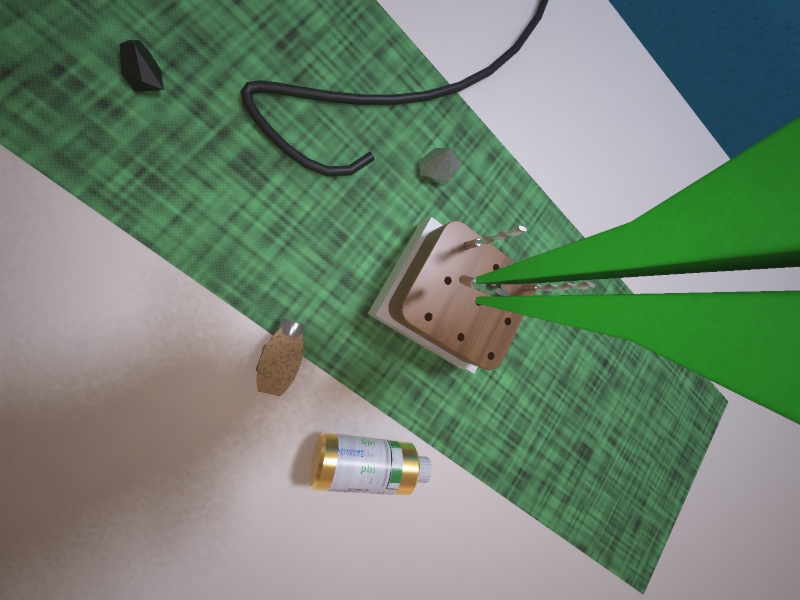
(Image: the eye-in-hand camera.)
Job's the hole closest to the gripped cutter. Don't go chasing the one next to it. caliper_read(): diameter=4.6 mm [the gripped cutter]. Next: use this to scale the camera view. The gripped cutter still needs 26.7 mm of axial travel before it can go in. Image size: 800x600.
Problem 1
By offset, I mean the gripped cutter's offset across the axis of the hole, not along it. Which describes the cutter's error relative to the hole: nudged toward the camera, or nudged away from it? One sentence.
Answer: It's nudged toward the camera.
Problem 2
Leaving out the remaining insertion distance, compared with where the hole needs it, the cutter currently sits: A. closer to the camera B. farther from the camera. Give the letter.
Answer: A
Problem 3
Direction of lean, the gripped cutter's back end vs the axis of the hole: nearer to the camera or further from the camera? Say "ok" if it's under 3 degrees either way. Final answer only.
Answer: nearer
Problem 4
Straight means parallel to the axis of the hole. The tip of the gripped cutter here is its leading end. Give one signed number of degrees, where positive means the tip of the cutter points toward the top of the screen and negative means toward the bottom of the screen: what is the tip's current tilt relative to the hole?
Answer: 4
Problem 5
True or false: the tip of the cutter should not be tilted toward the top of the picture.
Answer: True
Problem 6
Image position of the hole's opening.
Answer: (448, 280)
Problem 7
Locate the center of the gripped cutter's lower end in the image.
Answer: (463, 279)
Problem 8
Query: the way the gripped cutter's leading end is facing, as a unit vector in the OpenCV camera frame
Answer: [0.02, -0.12, 0.99]
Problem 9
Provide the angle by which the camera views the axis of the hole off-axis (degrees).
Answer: 28 degrees
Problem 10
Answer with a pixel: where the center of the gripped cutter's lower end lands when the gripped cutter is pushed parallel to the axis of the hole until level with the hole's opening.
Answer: (439, 282)
